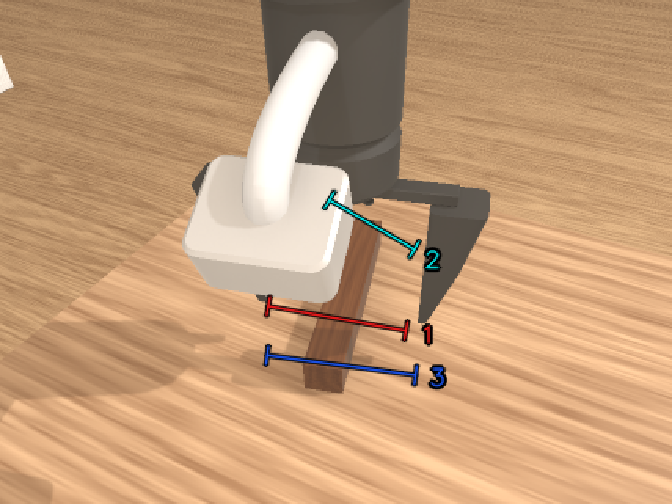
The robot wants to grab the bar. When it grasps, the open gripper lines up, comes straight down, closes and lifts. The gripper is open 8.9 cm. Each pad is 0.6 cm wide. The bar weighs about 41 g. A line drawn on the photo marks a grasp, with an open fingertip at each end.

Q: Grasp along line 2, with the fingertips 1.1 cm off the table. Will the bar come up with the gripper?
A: No
